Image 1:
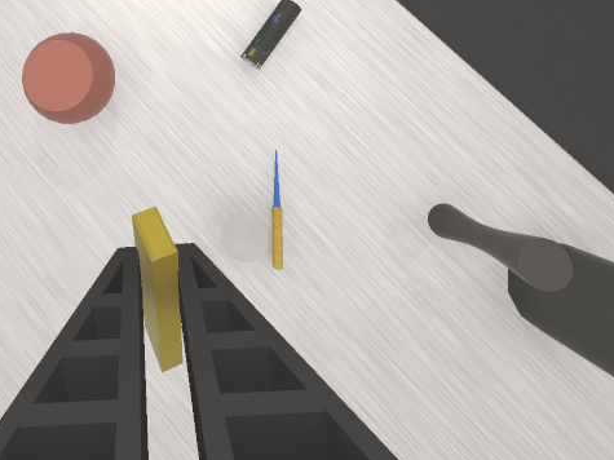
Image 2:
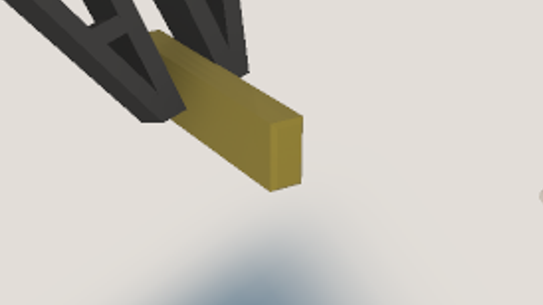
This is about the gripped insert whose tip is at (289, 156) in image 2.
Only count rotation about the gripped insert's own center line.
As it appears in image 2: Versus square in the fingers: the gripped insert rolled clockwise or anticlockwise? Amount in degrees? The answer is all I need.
clockwise, 18°
